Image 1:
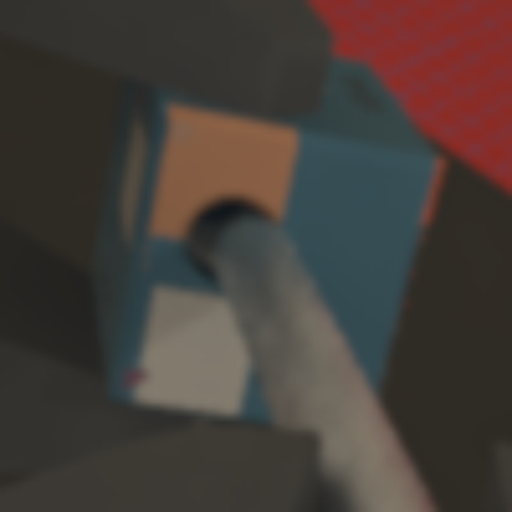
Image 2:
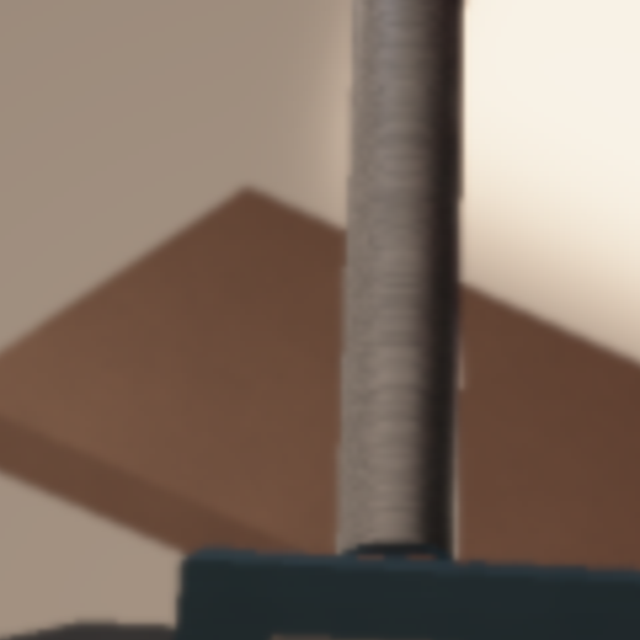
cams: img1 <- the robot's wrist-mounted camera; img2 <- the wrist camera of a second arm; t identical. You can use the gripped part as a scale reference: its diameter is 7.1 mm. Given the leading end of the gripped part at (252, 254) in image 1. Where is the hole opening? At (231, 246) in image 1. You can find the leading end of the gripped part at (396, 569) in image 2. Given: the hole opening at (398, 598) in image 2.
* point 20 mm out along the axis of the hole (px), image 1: (261, 334)
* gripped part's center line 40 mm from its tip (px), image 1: (341, 448)
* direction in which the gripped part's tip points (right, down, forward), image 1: [-0.22, -0.49, 0.84]
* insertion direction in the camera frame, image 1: [-0.20, -0.52, 0.83]
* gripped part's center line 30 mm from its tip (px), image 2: (406, 110)
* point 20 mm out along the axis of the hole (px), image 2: (417, 276)
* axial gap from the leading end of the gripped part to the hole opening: 2.2 mm
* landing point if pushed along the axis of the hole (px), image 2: (394, 606)
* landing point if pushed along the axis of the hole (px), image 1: (249, 246)
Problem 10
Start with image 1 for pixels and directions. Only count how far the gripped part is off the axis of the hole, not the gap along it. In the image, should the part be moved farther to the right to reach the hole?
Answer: No
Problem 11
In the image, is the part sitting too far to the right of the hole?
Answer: Yes
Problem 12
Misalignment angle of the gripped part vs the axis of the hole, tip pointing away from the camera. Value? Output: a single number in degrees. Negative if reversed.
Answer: 1
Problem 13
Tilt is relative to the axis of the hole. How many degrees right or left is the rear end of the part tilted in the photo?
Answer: 2° right.
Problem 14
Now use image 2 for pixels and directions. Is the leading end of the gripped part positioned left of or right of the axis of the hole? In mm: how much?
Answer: left, 0.2 mm
